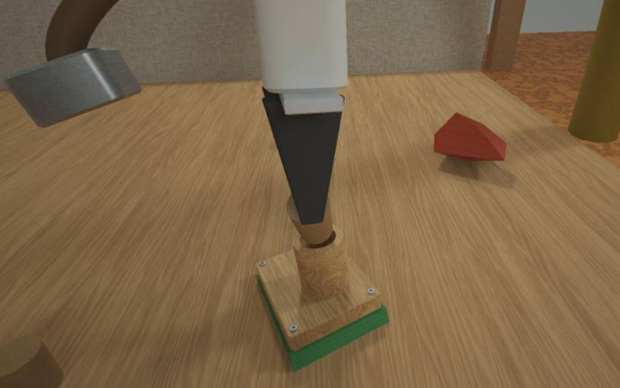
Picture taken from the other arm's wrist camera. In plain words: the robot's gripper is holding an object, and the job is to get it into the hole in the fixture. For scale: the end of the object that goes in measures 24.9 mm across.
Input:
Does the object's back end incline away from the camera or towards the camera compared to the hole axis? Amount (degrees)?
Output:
towards, 27°
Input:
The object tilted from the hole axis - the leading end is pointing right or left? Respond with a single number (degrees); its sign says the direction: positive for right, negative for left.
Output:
5
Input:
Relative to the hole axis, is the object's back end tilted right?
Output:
no
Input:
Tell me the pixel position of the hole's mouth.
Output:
(317,237)
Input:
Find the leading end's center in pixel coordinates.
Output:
(316,229)
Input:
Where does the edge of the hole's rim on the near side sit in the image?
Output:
(319,248)
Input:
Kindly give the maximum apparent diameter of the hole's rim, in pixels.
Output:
37 px
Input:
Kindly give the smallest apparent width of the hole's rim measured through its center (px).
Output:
21 px
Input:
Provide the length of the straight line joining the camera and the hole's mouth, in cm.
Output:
25.3 cm
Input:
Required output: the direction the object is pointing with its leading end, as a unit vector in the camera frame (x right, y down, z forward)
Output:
[0.03, 0.58, 0.82]
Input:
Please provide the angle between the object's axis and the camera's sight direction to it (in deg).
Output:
30°
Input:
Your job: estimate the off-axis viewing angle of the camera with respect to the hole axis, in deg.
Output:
55°
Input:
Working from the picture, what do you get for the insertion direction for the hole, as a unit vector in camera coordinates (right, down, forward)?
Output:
[0.06, 0.89, 0.46]
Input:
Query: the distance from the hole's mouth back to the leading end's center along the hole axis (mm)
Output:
7.9 mm
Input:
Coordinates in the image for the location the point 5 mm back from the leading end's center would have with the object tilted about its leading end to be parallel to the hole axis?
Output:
(315,223)
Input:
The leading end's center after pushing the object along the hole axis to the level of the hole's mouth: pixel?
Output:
(317,238)
